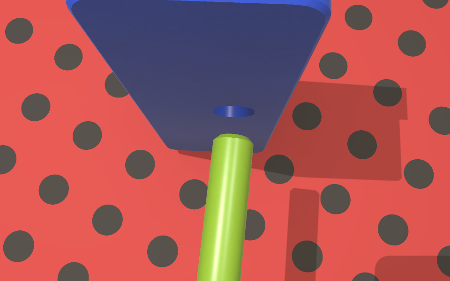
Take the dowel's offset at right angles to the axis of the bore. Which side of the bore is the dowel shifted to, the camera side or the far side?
The camera side, 3.7 mm.
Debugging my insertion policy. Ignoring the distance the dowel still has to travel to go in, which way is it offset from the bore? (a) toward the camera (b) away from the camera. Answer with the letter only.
a
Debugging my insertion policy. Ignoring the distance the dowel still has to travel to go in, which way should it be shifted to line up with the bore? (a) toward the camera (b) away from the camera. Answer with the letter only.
b
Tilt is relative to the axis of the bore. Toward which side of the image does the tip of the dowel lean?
Right
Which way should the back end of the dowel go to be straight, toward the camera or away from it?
Away from the camera, by 3°.
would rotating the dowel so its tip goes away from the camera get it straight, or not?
no
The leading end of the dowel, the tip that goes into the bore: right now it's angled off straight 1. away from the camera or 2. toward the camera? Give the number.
1
